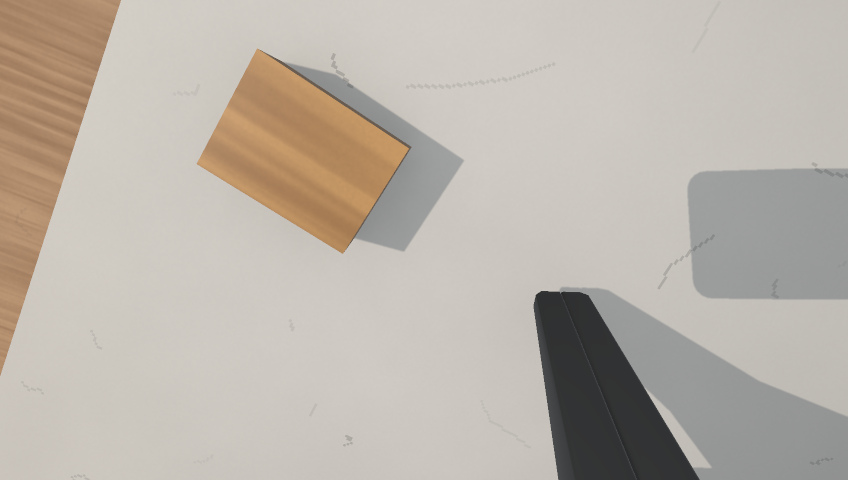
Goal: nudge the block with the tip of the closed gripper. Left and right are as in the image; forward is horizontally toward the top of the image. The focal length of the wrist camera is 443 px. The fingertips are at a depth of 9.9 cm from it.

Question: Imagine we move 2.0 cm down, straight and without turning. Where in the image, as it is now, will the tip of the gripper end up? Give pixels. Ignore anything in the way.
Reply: (538, 271)

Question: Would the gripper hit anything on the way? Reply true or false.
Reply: true
